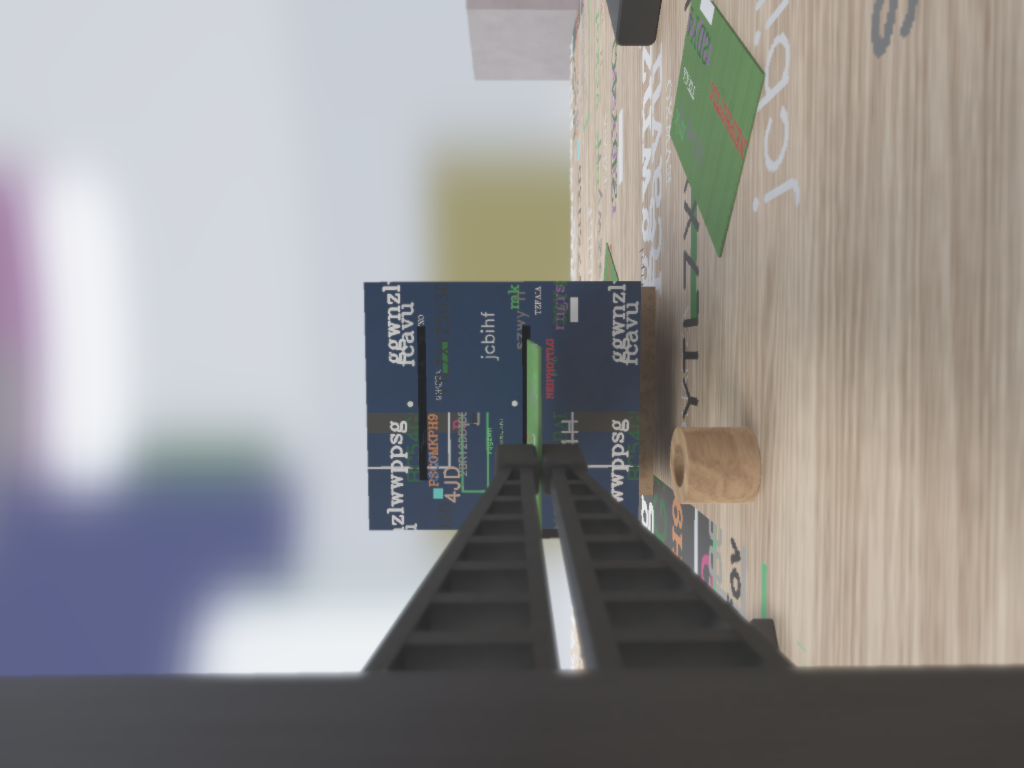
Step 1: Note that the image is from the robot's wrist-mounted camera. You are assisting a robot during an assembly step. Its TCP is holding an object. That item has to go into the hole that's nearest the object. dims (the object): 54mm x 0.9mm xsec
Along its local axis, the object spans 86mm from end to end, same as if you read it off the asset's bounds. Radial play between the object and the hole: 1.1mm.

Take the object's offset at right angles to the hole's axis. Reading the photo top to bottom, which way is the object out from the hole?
Toward the bottom
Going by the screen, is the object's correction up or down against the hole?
The correction is up on the screen.
